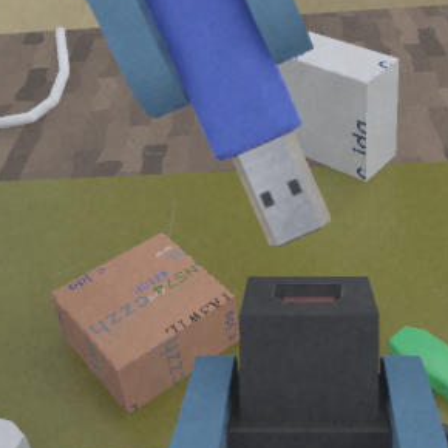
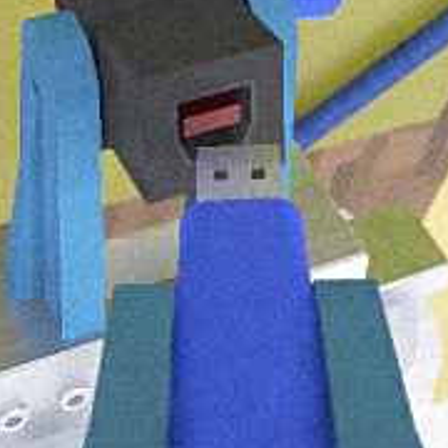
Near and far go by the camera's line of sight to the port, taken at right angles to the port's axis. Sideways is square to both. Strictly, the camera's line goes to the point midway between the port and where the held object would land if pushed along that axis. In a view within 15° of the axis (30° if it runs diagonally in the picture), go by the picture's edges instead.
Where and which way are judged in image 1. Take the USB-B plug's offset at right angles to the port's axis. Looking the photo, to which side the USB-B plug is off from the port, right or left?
Left
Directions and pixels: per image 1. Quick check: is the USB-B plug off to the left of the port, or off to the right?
It's off to the left.
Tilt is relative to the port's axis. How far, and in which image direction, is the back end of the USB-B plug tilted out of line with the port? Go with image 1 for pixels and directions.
24° to the left
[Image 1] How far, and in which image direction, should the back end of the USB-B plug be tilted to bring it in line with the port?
24° to the right
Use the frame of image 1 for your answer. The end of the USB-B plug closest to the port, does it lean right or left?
It leans right.
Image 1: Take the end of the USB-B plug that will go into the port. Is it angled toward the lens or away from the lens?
Toward the lens
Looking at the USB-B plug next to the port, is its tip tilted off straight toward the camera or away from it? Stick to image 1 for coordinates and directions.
Its tip is tilted off toward the camera.
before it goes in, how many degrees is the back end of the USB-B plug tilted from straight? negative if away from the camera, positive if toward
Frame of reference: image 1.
-6°
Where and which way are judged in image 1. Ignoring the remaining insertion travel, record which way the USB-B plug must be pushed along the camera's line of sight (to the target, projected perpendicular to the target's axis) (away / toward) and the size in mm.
Away, 1.1 mm
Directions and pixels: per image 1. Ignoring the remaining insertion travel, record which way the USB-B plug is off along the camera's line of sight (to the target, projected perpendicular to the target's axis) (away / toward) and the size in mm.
Toward, 1.1 mm
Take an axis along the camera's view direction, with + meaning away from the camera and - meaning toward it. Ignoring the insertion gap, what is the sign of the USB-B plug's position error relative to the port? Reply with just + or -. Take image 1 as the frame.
-
